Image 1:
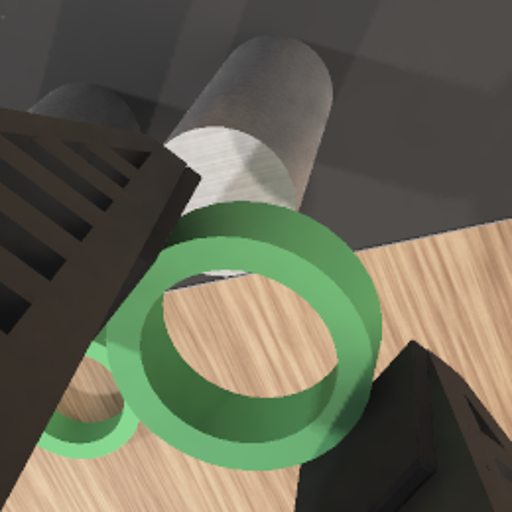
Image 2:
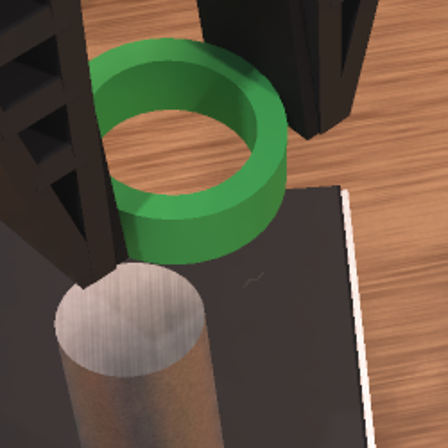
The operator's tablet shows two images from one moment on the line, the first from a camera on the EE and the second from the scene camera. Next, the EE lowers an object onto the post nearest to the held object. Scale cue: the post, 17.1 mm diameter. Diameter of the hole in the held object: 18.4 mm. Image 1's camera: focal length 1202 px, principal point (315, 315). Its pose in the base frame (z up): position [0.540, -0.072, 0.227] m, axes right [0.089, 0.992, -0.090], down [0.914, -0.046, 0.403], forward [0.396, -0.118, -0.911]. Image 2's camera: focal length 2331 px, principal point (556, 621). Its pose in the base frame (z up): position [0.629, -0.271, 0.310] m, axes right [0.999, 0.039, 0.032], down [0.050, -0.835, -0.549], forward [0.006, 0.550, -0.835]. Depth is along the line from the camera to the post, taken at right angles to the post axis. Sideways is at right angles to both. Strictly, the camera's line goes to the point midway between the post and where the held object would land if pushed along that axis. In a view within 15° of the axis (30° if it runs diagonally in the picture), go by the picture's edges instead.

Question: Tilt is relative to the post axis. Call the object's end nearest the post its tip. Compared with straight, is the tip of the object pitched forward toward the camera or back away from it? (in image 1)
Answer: The tip is pitched forward toward the camera.
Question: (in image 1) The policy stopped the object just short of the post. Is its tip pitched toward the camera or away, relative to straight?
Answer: Its tip is pitched toward the camera.
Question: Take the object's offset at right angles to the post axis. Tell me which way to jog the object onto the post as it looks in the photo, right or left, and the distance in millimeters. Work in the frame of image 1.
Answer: Left, 8 millimeters
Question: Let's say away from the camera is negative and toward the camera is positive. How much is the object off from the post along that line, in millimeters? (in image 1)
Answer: -3 mm
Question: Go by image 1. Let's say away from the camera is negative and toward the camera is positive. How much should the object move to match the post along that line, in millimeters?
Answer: +3 mm
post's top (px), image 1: (218, 203)
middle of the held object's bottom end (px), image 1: (255, 317)
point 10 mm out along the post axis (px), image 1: (202, 235)
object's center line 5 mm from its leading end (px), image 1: (244, 343)
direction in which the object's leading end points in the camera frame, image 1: [0.16, -0.48, 0.86]
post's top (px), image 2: (129, 318)
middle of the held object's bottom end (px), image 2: (172, 174)
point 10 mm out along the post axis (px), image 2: (119, 259)
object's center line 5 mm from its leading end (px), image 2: (171, 144)
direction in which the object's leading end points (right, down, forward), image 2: [-0.12, 0.48, 0.87]
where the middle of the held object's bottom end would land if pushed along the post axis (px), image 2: (188, 283)
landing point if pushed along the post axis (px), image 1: (276, 252)
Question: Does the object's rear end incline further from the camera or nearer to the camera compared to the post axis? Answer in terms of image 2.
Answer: nearer
